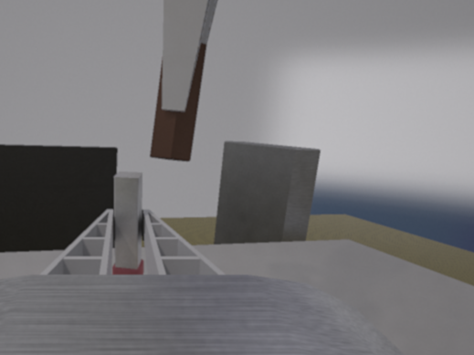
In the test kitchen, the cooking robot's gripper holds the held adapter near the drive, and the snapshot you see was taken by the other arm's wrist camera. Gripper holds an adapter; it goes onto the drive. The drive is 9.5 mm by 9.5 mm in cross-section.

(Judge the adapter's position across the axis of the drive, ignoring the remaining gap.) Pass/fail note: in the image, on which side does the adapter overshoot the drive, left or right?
Right

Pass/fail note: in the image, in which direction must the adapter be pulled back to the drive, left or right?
Left

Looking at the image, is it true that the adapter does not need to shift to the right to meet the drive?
Yes

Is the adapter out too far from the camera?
Yes

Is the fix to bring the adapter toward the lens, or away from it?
Toward the lens, 18.8 mm.

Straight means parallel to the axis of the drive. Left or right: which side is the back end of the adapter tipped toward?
Right

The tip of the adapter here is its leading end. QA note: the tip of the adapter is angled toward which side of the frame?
Left

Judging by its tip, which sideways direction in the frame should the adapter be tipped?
Right

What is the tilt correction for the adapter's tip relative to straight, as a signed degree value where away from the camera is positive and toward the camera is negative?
+13°

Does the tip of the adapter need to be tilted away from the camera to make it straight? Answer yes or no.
yes
